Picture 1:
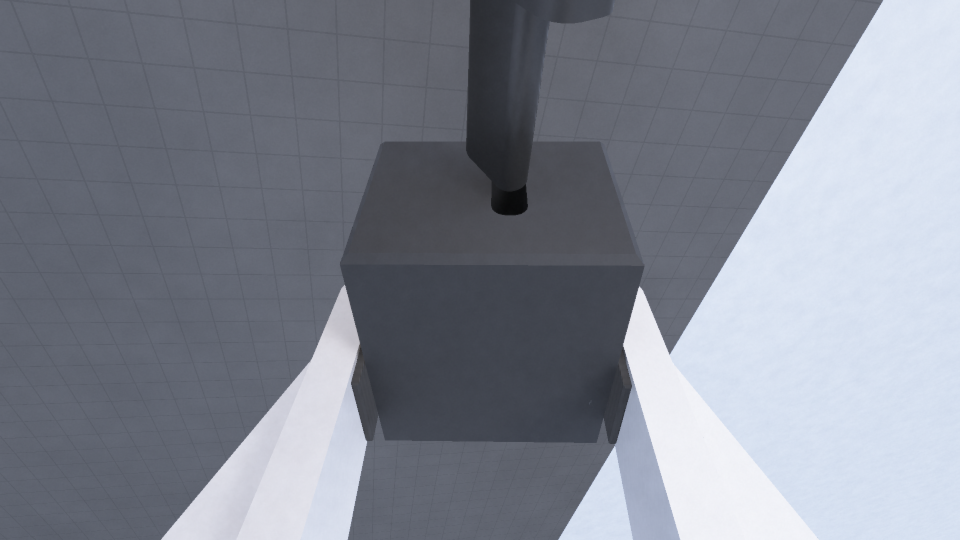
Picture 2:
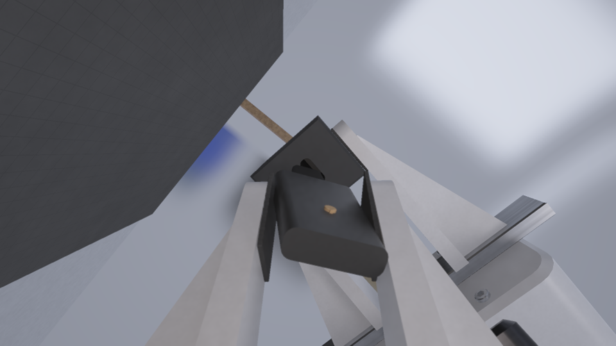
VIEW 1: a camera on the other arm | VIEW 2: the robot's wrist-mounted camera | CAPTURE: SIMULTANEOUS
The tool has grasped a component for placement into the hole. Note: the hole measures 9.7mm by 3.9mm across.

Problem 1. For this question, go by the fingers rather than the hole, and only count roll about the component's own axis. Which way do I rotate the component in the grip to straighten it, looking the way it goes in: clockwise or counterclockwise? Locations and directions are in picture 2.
counterclockwise
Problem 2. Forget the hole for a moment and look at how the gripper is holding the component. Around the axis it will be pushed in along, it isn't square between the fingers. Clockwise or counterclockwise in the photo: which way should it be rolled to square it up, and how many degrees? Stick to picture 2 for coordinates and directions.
counterclockwise, 18 degrees
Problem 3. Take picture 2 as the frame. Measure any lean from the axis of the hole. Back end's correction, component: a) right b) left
b
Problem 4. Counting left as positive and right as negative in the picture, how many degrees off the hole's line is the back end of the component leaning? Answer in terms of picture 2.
-7°
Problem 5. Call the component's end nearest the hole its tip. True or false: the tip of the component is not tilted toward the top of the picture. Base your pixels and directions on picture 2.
False
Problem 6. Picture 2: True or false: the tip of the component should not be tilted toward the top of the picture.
True
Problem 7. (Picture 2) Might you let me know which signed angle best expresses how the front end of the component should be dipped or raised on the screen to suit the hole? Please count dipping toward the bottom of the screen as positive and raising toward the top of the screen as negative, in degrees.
+3°
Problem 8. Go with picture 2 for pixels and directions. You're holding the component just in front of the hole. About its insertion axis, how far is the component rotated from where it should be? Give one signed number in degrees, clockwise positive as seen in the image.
-32°
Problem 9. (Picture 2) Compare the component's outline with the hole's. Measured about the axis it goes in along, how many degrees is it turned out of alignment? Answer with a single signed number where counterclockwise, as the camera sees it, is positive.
+32 degrees
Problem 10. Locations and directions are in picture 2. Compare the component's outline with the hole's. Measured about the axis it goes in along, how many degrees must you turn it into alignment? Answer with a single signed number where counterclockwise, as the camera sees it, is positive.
-32 degrees
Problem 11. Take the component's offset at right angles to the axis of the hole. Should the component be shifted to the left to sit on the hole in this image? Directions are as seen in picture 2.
No
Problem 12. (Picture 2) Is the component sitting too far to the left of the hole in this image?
Yes
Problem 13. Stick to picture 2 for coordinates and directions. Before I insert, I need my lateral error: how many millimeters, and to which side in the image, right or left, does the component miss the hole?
2.0 mm, left
